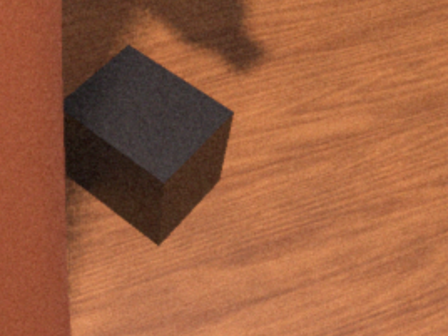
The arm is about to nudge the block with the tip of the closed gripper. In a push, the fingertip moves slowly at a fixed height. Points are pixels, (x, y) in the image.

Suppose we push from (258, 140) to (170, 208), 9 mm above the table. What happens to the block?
It slides, and turns clockwise by about 35° (seen from above).
